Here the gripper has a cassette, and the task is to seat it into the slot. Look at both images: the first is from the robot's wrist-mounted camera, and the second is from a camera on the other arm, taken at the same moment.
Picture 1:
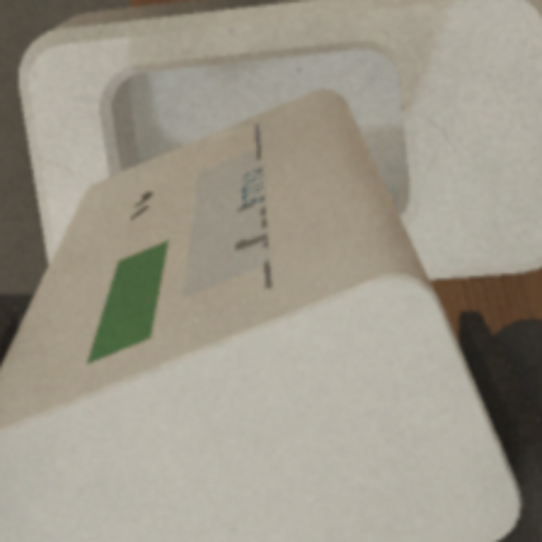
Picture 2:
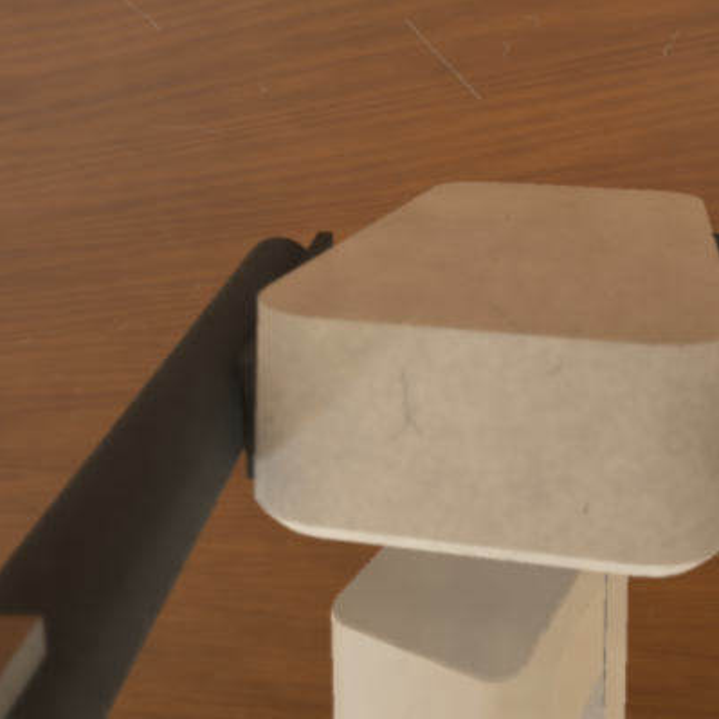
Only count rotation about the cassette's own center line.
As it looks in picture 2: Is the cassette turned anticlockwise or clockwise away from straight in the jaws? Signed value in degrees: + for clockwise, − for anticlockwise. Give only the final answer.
+24
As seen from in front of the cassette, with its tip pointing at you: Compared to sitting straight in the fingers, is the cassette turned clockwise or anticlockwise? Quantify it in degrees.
24° clockwise
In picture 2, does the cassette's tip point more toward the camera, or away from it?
Toward
